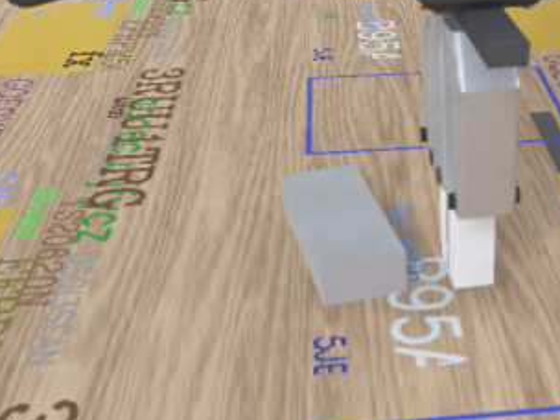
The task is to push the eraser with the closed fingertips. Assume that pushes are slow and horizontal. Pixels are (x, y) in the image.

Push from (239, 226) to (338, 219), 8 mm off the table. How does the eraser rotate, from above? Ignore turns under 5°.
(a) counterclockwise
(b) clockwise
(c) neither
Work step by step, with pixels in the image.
In the image, it goes mostly right.
The center of mass is at (340, 229).
The push's line passes above the center of mass.
Pushing right, above the center of mass, turns it clockwise.
Answer: b
